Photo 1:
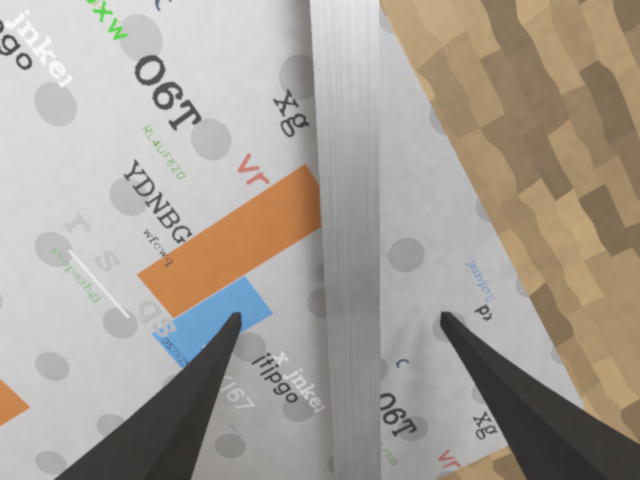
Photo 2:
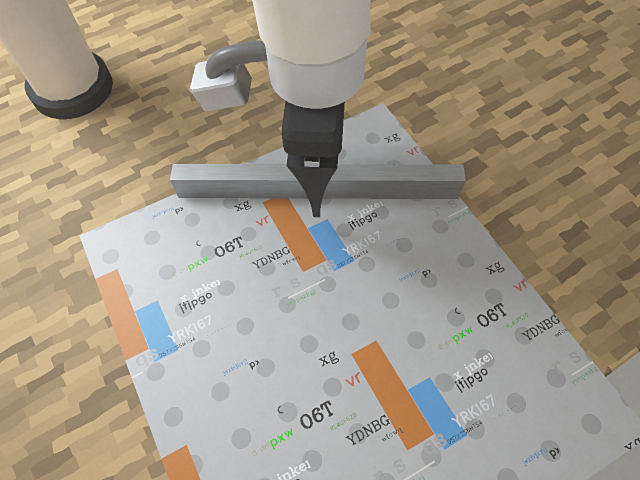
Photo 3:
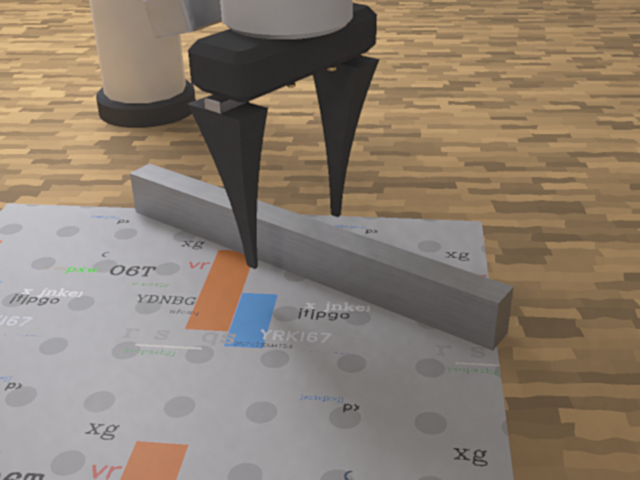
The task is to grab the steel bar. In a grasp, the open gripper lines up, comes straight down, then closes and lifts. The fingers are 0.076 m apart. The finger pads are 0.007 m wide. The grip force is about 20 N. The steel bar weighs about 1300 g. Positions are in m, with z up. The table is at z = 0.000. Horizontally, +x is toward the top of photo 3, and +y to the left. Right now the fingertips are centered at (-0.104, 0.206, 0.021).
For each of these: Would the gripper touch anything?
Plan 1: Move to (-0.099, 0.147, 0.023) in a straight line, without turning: Yes.
